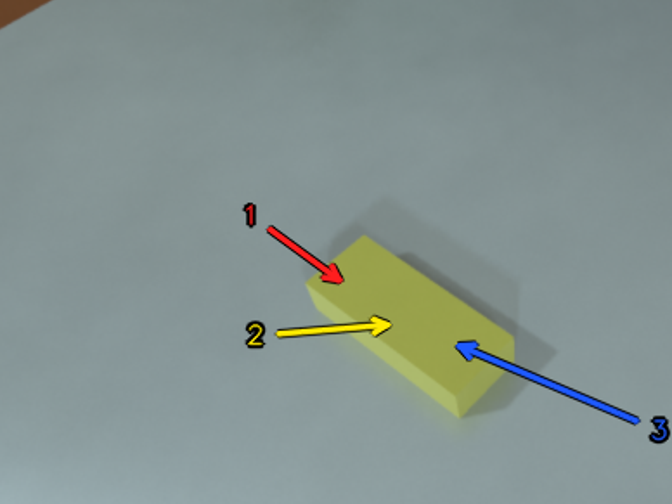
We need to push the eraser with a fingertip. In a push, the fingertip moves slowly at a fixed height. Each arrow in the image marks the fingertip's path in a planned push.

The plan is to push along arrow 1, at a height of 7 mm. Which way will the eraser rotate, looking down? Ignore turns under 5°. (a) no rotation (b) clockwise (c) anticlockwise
a
